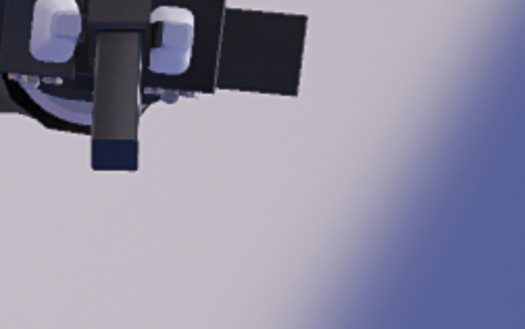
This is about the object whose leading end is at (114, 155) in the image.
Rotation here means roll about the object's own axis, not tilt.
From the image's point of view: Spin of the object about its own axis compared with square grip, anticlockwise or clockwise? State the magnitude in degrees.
8° anticlockwise
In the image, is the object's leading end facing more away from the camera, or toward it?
toward
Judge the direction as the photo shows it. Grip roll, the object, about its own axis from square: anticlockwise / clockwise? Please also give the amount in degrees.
8° anticlockwise
